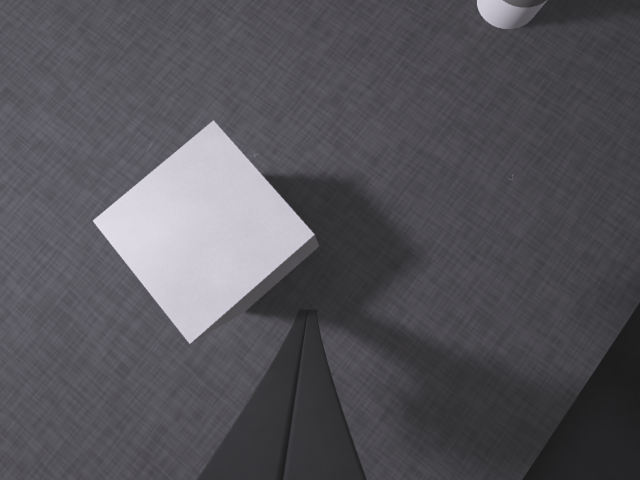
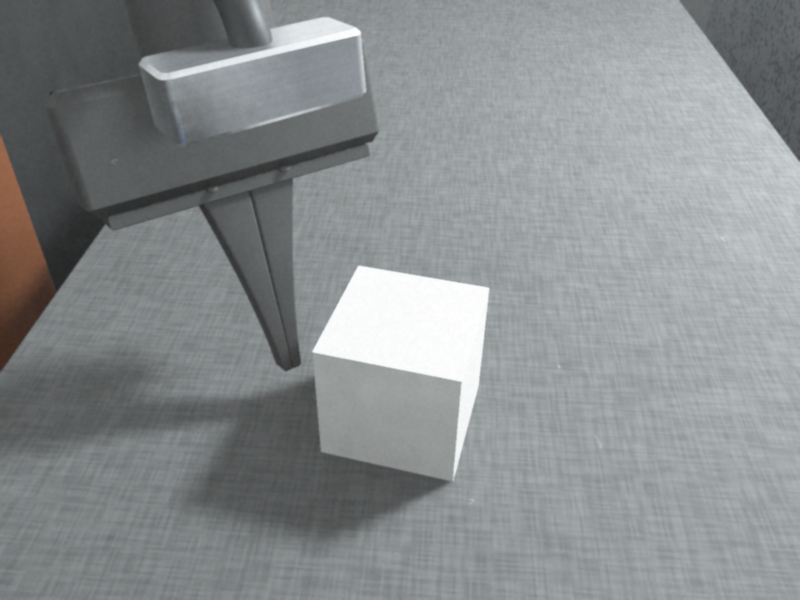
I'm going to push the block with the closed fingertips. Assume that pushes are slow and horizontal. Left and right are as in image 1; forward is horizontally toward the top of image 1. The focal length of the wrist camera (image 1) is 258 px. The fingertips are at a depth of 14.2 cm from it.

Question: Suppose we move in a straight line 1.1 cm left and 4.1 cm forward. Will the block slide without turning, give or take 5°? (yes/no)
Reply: no

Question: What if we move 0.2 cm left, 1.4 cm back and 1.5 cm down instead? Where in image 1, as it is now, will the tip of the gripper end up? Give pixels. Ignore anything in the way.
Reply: (306, 336)
